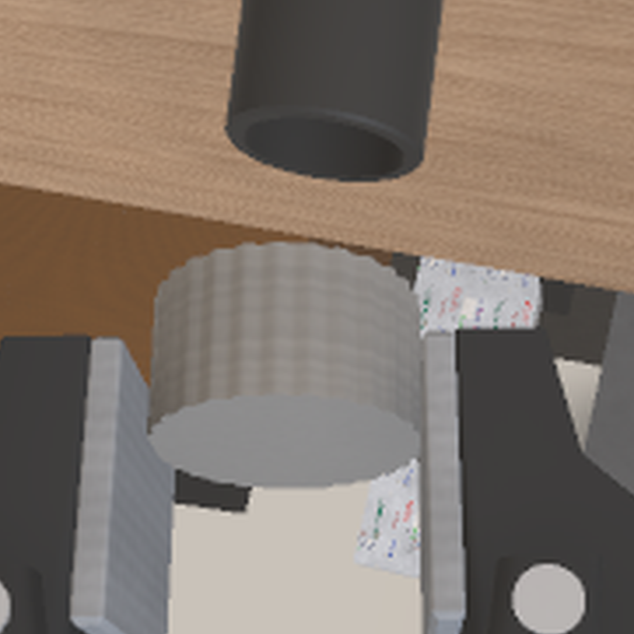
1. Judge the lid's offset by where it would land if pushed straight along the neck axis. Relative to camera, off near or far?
Far
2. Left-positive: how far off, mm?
1.2 mm
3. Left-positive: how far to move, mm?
-1.2 mm
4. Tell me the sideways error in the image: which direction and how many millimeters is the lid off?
Left, 1.2 mm
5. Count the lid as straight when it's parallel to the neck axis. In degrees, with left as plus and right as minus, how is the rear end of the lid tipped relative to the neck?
-6°
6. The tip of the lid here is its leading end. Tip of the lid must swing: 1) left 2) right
2
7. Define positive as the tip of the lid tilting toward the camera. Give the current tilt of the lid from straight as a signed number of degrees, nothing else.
-17
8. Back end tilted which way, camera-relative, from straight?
Toward the camera.
